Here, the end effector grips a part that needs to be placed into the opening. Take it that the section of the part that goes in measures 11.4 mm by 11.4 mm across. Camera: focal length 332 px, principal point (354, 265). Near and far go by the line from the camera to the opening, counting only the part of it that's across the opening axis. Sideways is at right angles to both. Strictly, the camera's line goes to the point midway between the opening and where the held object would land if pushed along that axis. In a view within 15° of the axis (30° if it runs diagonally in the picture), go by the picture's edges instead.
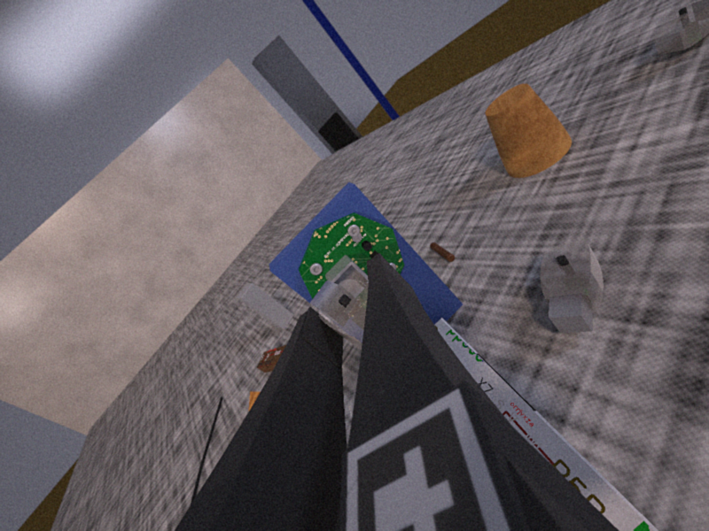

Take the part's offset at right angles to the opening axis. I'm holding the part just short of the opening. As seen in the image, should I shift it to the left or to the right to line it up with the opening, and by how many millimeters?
To the right, 12 mm
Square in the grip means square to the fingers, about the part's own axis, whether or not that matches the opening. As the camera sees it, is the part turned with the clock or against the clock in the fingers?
with
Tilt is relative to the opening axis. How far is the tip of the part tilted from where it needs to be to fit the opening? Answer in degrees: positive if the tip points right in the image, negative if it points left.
-19.0°
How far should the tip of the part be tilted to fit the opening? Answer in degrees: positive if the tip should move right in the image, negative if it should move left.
+19.0°
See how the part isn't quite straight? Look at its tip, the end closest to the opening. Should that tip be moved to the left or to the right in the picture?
Right
